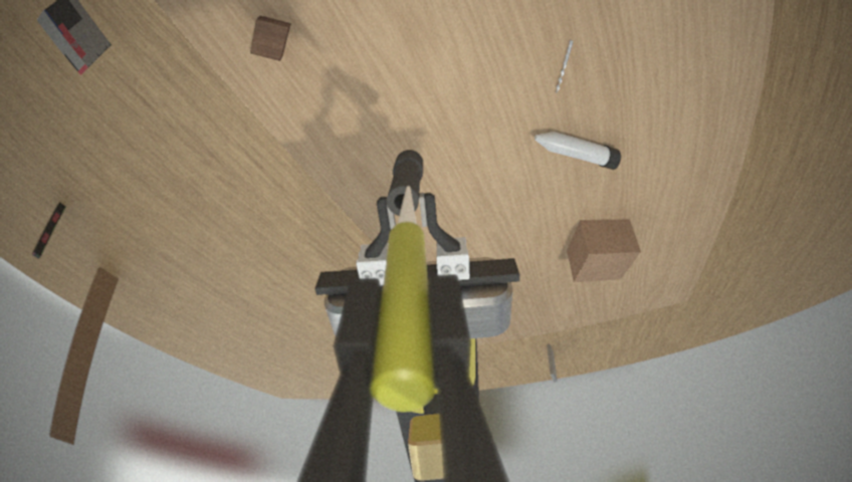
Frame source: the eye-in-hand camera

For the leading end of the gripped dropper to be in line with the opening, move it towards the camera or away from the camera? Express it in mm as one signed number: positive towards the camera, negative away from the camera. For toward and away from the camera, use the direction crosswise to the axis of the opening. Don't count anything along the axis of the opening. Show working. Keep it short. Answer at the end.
Tip at (408, 187), opening at (402, 201)
Gap along the axis ≈ 17.4 mm
Pushed straight in, it lands at (410, 175)
Its miss has a component of 27.2 px towards the camera
Scale that way ≈ 2.02 px/mm
Offset = 27.2 / 2.02 = 13.5 mm
Answer: -13.5

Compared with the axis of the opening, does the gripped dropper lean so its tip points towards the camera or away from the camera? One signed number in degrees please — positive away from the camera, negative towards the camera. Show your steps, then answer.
If it were straight, the gripped dropper would be seen about 19° from end-on
It's seen about 18° from end-on
Its back end leans 19 - 18 = 1° towards the camera, so its tip points away from the camera
Answer: 1
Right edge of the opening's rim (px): (411, 203)
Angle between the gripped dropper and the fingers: 0°
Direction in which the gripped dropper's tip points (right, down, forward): [-0.02, -0.43, 0.90]
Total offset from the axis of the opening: 13.6 mm
